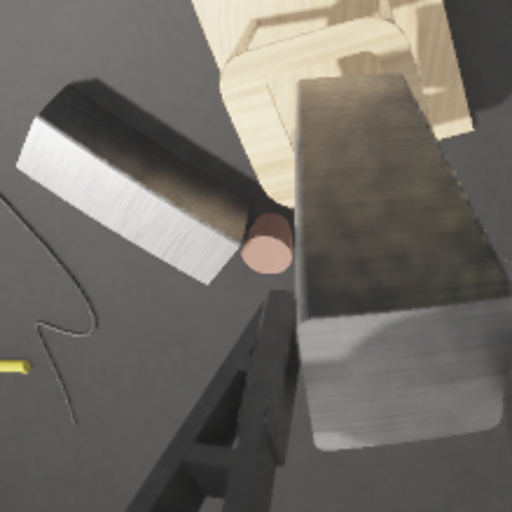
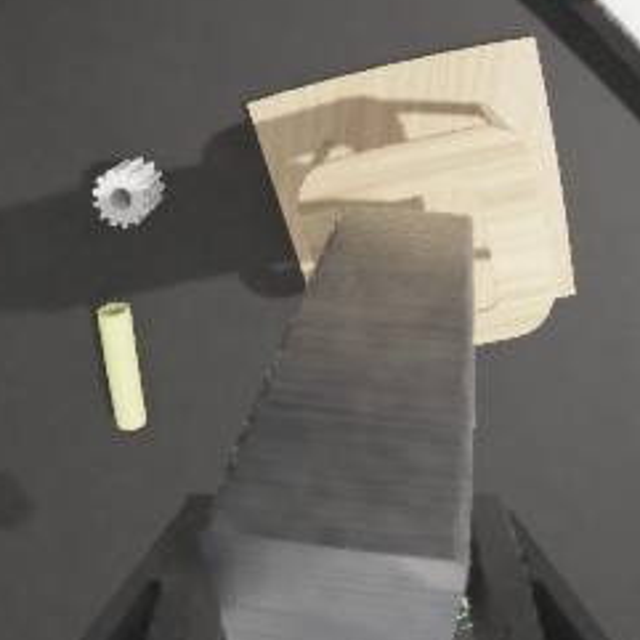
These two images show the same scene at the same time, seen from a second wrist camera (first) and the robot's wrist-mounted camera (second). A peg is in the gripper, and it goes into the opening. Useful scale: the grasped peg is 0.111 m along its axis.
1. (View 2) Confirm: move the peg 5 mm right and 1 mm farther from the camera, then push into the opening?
No. Tilt the peg's rear end 6.3 degrees right and 3.9 degrees closer to the camera, pivoting on its tip. Twist it 15.3 degrees counterclockwise, as seen from its rear end. Then make that move, and guide it straight in.
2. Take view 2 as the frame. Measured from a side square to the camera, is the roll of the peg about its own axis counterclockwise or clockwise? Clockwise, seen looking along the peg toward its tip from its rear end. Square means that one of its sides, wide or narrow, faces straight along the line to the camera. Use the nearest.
counterclockwise
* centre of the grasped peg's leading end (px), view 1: (352, 126)
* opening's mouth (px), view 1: (336, 113)
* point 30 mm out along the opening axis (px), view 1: (333, 159)
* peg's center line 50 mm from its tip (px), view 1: (369, 204)
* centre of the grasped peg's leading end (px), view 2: (404, 269)
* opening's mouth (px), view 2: (423, 261)
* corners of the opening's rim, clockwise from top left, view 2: (338, 213), (477, 183), (500, 307), (373, 333)
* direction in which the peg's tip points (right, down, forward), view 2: [0.17, -0.63, 0.76]
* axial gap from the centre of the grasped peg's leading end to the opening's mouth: 8 mm
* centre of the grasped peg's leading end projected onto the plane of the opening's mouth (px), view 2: (404, 258)
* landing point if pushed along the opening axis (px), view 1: (352, 115)
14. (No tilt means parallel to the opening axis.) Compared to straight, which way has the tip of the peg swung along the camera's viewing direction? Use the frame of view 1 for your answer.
Away from the camera
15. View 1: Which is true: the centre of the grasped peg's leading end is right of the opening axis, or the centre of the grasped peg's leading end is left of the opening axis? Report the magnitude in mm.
right, 6 mm
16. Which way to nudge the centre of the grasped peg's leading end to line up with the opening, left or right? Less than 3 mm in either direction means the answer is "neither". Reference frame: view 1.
left
